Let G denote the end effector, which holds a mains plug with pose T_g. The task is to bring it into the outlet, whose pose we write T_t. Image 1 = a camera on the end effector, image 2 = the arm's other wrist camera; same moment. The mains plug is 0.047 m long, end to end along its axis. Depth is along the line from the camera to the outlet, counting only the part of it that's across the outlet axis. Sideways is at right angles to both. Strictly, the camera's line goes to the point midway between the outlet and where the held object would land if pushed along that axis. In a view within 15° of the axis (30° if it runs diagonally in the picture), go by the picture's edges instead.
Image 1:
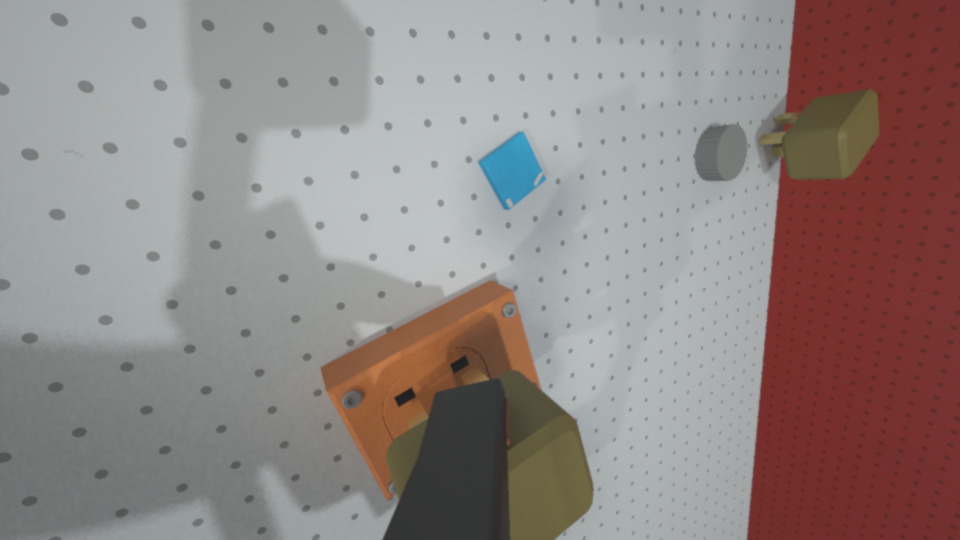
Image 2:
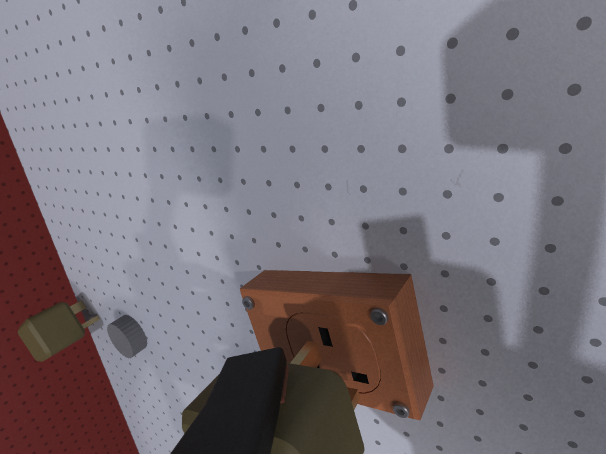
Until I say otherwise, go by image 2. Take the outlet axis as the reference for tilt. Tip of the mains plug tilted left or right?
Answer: Left

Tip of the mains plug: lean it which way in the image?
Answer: Right

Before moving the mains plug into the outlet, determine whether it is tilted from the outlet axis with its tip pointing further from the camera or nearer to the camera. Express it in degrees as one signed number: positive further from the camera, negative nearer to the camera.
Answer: 2
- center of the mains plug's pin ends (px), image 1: (450,412)
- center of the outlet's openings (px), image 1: (441,400)
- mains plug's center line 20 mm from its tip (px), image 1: (473,447)
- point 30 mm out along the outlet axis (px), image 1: (480,450)
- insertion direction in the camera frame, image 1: [-0.50, -0.18, 0.85]
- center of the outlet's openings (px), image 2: (330,352)
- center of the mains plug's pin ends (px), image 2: (320,366)
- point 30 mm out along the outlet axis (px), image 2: (286,409)
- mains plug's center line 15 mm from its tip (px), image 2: (300,394)
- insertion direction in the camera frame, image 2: [0.54, -0.37, 0.76]
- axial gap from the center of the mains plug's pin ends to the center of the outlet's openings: 0.0079 m
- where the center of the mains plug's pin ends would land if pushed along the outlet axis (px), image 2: (330,352)
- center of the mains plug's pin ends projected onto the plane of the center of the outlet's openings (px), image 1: (441,400)
